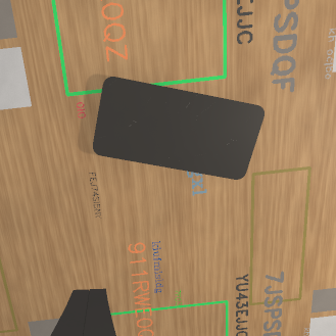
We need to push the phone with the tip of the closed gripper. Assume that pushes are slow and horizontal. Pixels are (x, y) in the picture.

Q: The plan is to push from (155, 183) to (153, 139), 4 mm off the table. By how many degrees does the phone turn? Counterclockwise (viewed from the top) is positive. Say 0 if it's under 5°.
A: -18
